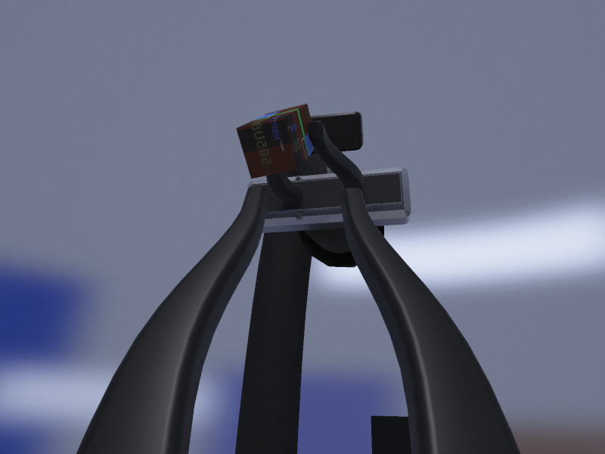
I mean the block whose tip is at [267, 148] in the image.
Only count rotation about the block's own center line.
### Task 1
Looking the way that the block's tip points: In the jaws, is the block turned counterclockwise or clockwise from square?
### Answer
clockwise
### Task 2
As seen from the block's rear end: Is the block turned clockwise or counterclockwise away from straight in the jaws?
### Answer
clockwise
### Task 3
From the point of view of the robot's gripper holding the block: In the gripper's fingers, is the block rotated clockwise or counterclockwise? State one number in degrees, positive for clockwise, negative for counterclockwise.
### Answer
6
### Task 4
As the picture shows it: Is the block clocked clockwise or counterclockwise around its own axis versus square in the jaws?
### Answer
counterclockwise
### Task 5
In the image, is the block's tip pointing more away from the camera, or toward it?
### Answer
toward
